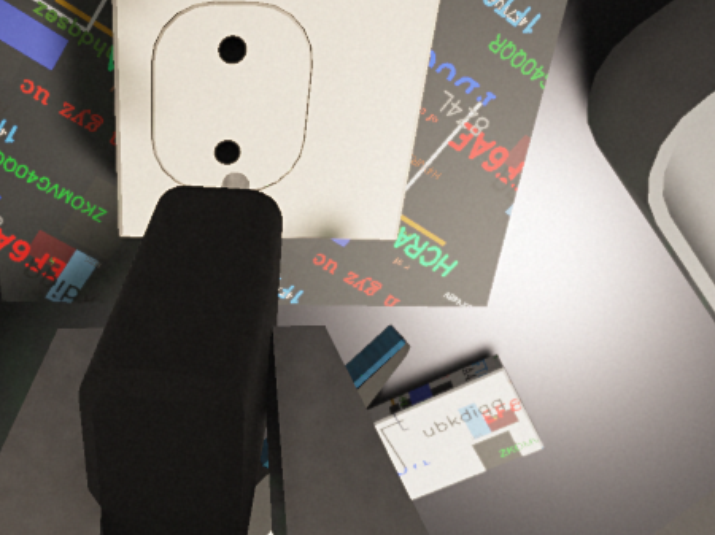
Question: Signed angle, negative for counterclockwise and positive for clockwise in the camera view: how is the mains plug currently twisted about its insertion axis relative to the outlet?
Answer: -1.7°

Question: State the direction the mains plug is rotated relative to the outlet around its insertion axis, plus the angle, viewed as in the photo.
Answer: counterclockwise, 1.7°

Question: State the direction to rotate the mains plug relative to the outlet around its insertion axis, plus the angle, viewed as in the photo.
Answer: clockwise, 1.7°

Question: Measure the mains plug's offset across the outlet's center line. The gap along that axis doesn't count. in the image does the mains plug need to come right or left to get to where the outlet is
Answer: right

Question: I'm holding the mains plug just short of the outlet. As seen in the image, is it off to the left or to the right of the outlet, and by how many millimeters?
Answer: To the left, 1.1 mm

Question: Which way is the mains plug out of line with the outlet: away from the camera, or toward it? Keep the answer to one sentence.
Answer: It is out of line away from the camera.

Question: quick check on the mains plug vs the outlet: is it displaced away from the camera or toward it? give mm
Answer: away from the camera, 10.8 mm

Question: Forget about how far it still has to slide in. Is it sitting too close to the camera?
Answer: No

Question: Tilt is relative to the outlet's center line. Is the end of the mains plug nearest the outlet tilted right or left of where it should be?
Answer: right

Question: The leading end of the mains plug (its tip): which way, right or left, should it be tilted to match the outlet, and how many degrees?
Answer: Left, 9.9°
